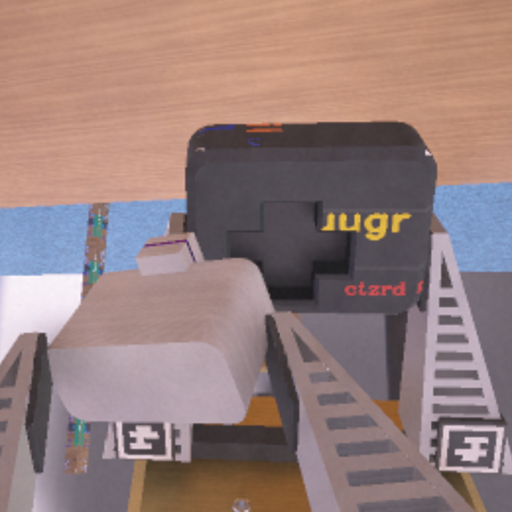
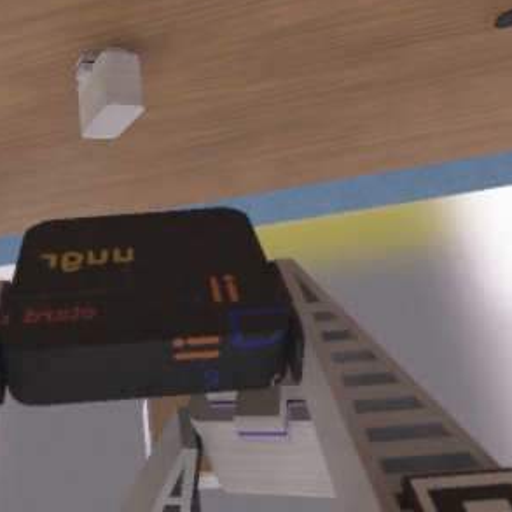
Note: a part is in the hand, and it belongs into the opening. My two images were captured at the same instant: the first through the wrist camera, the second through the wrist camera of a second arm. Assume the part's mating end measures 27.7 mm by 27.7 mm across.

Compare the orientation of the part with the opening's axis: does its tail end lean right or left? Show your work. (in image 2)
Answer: Leading end at (260, 368)
30 mm back along its center line: (292, 453)
If it were straight, that would be at (260, 460)
The difference has a component of 33.0 px right
At about 3.93 px/mm, that's 33.0 / 3.93 = 8.4 mm
Its tail end leans asin(8.4 / 30) = 16° that way, so its leading end points left
Answer: right
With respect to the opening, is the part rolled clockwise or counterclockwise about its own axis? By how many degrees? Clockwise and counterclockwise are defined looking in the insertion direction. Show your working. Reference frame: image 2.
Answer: Across its leading end, its midline runs from (209, 370) to (315, 366)
Matched to the opening, that would run from (209, 384) to (312, 351)
So it's rolled about 19° counterclockwise
Answer: counterclockwise, 19°
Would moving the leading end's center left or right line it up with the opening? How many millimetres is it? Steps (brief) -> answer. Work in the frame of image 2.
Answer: Leading end at (260, 368), opening at (162, 335)
Gap along the axis ≈ 13.9 mm
Pushed straight in, it lands at (260, 320)
Its miss has a component of 99.2 px right
Scale that way ≈ 4.29 px/mm
Offset = 99.2 / 4.29 = 23.1 mm
Answer: left, 23.1 mm
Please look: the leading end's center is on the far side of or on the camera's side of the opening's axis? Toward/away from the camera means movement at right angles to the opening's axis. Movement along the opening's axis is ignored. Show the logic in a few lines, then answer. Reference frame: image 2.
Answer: Leading end at (260, 368), opening at (162, 335)
Gap along the axis ≈ 13.9 mm
Pushed straight in, it lands at (260, 320)
Its miss has a component of 16.5 px away from the camera
Scale that way ≈ 2.95 px/mm
Offset = 16.5 / 2.95 = 5.6 mm
Answer: far side
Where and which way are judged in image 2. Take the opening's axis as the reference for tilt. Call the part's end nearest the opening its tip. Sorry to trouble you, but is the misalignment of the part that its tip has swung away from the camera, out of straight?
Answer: No
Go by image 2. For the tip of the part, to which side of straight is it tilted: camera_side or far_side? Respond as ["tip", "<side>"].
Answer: ["tip", "camera_side"]
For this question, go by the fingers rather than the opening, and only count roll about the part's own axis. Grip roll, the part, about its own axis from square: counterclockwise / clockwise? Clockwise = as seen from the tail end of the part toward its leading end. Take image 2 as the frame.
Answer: counterclockwise
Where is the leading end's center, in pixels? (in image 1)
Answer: (192, 283)
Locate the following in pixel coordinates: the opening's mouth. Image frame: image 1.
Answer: (290, 255)
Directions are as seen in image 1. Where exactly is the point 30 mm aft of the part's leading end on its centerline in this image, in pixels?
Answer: (143, 375)
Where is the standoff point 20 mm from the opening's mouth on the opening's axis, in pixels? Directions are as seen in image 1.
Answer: (298, 310)
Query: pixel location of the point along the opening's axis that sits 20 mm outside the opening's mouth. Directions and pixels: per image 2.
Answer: (166, 402)
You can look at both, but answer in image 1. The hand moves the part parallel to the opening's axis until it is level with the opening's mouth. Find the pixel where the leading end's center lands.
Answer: (194, 247)
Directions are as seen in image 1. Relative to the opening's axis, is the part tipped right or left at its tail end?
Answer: left
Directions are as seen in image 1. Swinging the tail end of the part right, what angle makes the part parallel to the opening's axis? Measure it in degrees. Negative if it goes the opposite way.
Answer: 16
